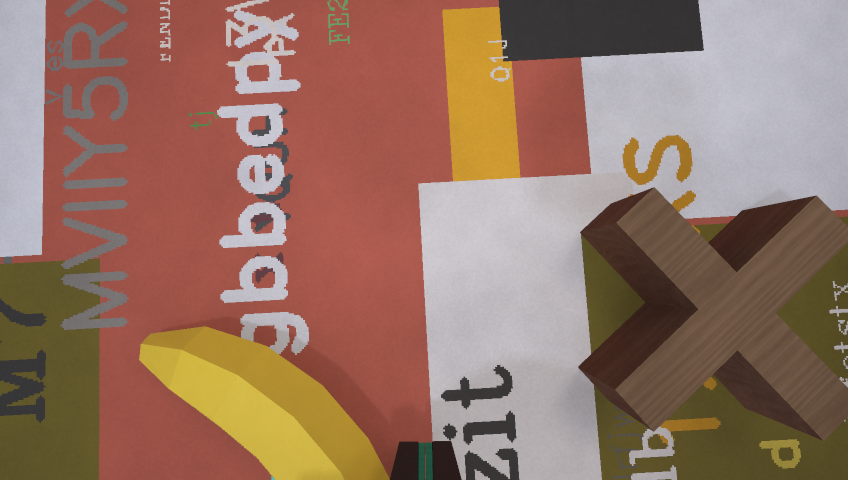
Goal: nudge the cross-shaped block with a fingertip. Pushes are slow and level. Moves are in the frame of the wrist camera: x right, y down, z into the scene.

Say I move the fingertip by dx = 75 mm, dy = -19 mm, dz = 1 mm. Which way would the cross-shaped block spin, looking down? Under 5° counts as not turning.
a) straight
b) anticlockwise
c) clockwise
b

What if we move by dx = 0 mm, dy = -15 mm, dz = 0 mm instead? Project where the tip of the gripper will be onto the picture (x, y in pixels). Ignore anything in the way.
(425, 403)
